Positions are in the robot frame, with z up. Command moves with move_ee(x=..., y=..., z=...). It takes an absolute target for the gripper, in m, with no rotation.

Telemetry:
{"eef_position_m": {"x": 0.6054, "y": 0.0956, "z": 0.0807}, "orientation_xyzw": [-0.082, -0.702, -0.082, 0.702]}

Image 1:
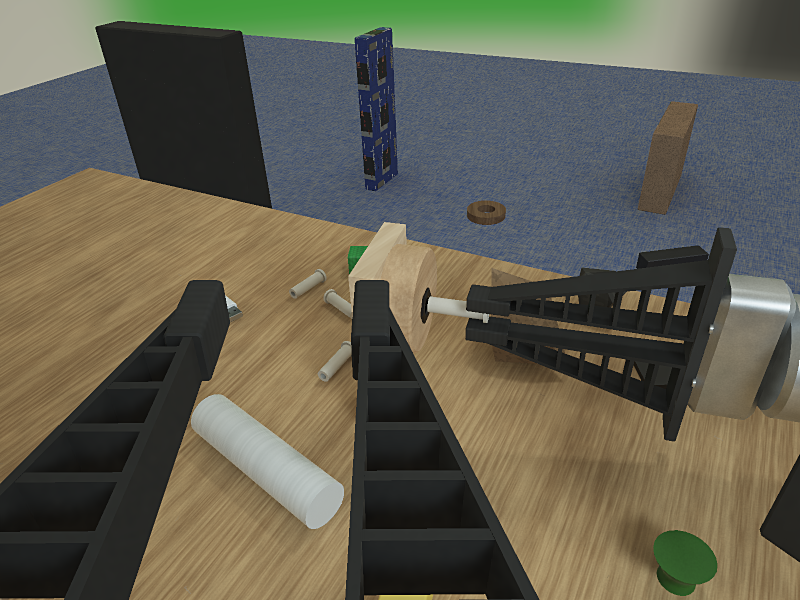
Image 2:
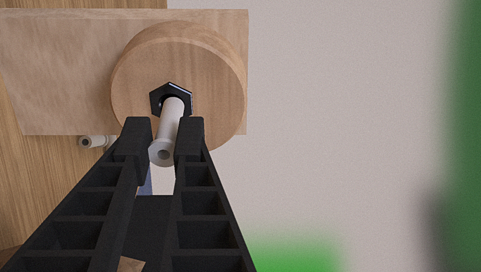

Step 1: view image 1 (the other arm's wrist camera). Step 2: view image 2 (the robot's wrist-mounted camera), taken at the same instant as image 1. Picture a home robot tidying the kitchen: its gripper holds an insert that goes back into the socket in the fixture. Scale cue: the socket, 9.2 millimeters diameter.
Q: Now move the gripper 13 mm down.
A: move_ee(x=0.6054, y=0.0956, z=0.0677)
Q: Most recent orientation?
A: [-0.082, -0.702, -0.082, 0.702]
